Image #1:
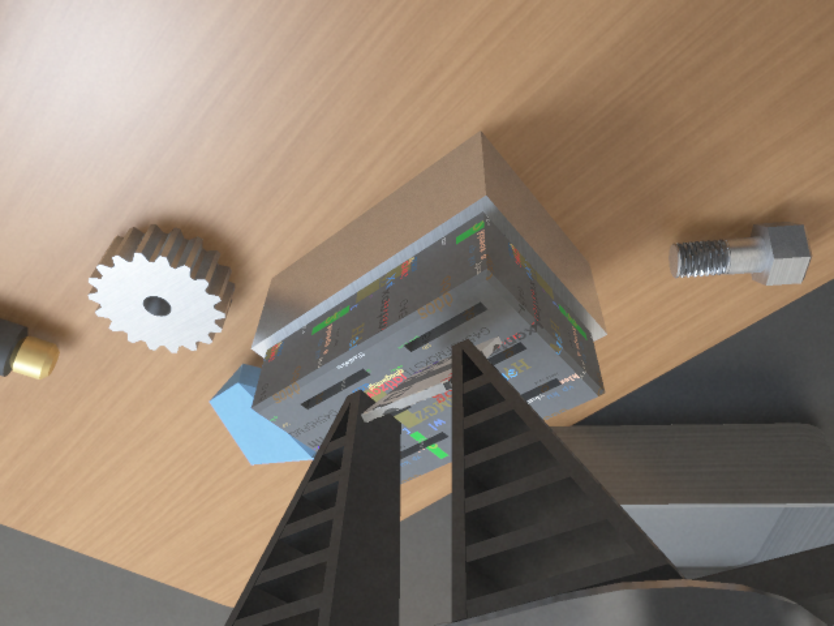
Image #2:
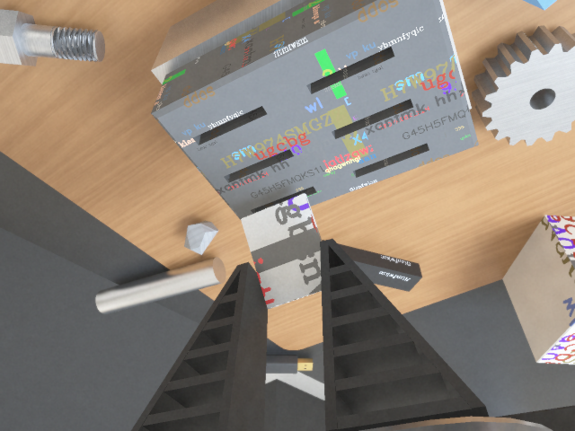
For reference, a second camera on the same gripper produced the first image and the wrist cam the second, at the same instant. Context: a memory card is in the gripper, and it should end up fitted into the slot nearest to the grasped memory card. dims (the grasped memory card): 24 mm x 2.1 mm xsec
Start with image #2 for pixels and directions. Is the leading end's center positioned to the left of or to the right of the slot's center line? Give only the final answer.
left
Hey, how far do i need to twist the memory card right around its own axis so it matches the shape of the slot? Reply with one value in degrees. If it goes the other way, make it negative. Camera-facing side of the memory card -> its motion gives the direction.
-4
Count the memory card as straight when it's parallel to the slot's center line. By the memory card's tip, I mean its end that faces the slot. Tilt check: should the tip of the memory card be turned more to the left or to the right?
right
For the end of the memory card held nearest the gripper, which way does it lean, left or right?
right
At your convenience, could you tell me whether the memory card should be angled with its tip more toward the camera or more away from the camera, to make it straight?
Away
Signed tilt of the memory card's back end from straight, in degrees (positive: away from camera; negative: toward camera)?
+30°
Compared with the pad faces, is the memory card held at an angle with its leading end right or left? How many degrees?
left, 5°
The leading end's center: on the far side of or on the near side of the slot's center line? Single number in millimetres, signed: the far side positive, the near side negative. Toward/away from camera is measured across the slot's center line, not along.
-3.9
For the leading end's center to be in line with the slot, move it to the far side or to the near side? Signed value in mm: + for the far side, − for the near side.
3.9
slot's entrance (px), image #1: (444, 328)
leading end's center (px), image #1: (460, 356)
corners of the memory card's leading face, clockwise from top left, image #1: (420, 368), (498, 335), (502, 343), (424, 375)
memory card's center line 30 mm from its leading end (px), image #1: (408, 399)
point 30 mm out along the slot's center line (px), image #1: (444, 420)
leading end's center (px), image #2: (272, 206)
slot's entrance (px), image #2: (283, 201)
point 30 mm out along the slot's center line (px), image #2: (282, 267)
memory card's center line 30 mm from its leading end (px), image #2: (300, 291)
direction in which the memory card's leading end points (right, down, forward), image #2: [-0.30, -0.92, 0.24]
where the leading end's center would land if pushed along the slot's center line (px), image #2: (273, 193)
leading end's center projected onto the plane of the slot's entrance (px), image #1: (459, 337)
